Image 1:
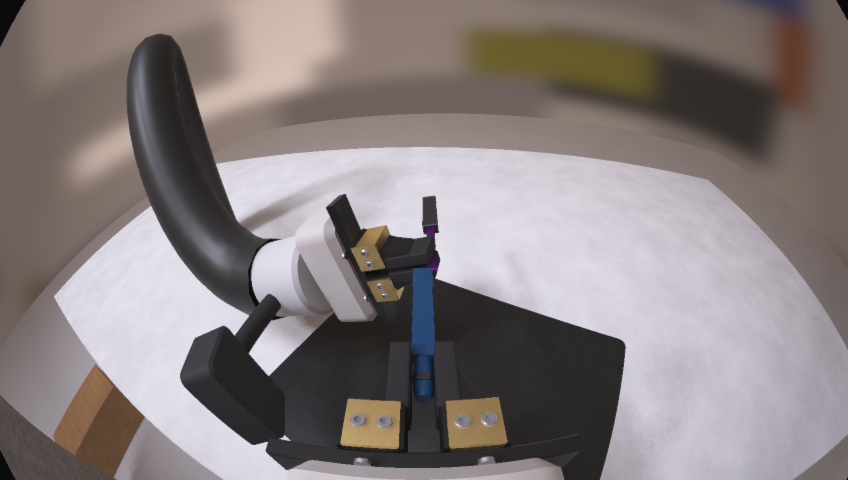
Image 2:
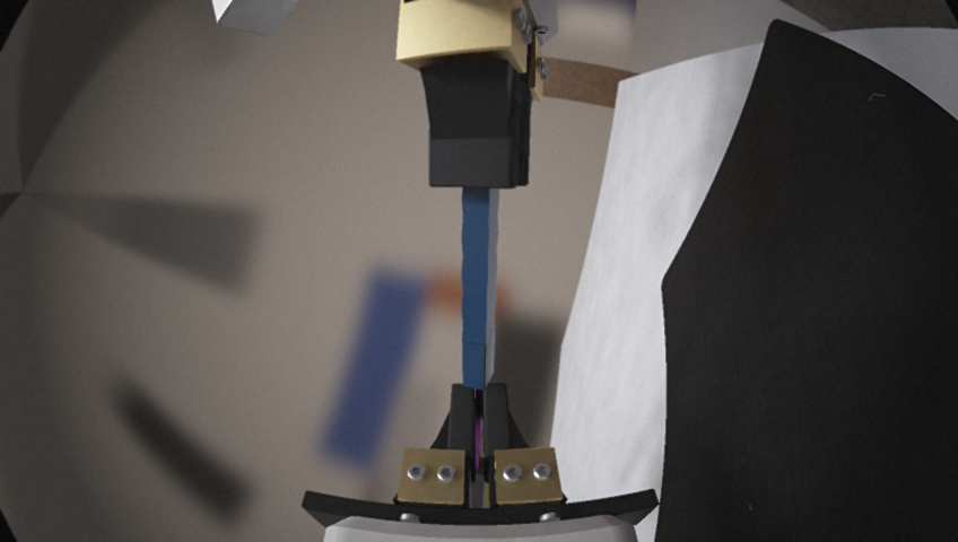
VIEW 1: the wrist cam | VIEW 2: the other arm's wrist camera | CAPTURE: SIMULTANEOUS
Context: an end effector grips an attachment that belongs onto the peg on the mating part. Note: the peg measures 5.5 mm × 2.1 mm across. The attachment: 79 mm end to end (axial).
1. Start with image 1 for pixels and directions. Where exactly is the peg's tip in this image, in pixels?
(432, 270)
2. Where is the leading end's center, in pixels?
(422, 273)
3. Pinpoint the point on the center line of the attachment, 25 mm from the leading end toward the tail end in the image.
(422, 302)
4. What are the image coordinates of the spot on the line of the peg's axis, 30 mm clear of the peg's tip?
(433, 307)
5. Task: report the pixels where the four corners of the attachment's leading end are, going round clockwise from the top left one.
(413, 267), (432, 267), (432, 278), (413, 278)
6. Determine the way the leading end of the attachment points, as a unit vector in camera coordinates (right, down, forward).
[-0.03, -0.51, 0.86]
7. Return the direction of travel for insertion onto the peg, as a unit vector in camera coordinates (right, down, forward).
[-0.02, -0.52, 0.85]
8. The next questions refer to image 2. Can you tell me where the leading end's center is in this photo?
(478, 379)
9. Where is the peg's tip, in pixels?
(480, 372)
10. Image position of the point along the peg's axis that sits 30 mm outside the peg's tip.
(484, 289)
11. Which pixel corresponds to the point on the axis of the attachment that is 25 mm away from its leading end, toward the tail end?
(479, 307)
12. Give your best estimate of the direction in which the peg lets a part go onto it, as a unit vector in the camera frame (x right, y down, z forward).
[-0.04, 0.94, 0.34]
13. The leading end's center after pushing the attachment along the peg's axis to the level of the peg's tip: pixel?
(478, 382)
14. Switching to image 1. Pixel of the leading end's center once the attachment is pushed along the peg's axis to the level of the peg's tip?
(422, 271)
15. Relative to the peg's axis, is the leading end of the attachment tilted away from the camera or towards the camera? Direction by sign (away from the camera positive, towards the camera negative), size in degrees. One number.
+1
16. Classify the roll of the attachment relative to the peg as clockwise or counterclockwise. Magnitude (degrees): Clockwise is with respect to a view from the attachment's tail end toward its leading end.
Clockwise, 8°
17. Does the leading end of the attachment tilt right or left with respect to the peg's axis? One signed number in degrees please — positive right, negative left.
0
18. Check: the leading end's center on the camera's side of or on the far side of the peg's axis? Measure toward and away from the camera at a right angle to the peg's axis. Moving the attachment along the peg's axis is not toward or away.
Far side
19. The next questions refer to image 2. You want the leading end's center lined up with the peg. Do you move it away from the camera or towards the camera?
Away
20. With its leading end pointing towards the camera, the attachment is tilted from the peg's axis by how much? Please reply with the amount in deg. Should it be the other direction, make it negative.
+1
